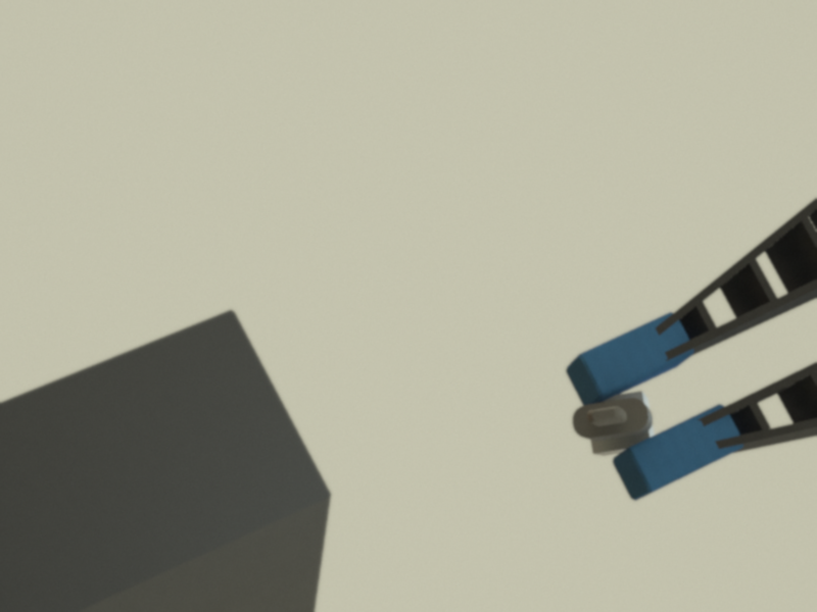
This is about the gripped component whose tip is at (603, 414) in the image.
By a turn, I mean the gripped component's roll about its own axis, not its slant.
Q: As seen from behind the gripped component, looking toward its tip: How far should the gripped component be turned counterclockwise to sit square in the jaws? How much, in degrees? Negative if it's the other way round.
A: -17.7
